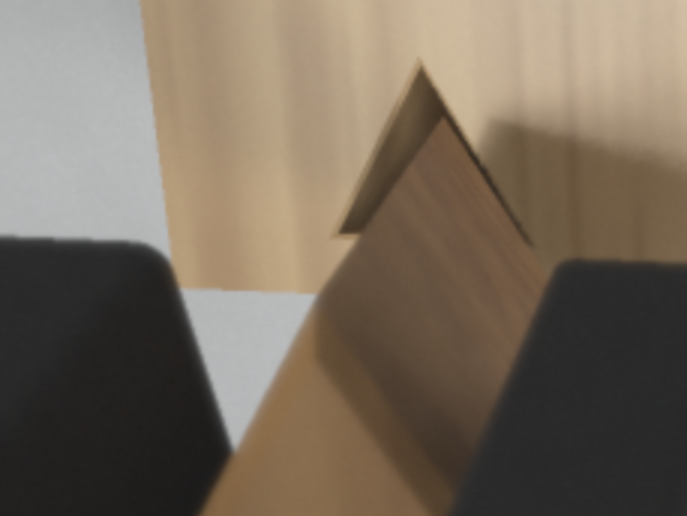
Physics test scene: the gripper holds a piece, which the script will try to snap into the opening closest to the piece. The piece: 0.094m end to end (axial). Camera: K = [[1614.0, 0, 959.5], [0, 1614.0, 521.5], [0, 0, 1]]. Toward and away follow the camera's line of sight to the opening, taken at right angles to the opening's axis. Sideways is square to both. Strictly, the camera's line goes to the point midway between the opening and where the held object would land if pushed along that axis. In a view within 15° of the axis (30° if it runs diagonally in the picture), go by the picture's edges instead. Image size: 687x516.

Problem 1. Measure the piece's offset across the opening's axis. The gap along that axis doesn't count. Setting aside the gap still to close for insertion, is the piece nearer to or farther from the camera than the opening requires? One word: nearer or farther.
nearer

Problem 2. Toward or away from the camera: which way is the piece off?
Toward the camera

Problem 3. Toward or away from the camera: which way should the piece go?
Away from the camera

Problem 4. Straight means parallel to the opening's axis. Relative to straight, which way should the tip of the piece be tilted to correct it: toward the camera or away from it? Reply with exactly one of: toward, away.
toward

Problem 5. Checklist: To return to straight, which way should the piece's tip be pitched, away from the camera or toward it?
The tip should be pitched 14° toward the camera.

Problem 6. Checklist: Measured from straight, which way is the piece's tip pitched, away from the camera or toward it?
The tip is pitched 14° away from the camera.

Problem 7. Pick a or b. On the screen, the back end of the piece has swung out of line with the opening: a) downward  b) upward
a

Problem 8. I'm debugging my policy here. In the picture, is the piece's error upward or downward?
Downward

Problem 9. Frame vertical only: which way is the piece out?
Toward the bottom
